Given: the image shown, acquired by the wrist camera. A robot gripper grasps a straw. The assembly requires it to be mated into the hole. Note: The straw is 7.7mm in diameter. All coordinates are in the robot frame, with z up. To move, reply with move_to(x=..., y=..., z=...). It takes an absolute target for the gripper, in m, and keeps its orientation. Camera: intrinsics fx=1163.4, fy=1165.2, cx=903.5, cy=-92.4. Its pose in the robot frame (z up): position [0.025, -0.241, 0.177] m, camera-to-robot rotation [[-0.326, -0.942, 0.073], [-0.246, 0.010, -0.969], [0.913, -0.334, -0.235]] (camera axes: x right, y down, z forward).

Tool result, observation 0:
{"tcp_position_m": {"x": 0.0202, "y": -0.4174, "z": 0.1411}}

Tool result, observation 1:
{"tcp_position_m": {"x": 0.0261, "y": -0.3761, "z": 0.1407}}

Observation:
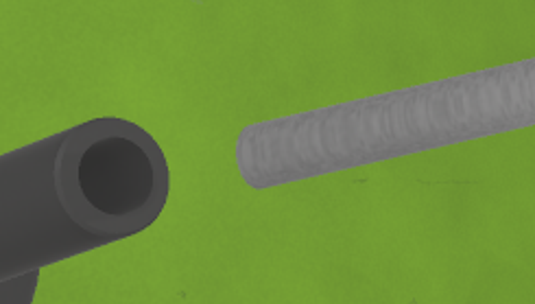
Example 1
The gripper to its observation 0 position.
move_to(x=0.0202, y=-0.4174, z=0.1411)
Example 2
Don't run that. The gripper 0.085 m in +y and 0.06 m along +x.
move_to(x=0.0861, y=-0.2911, z=0.1407)
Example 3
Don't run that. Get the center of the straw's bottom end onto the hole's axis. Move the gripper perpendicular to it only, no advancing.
move_to(x=0.0291, y=-0.3686, z=0.1407)
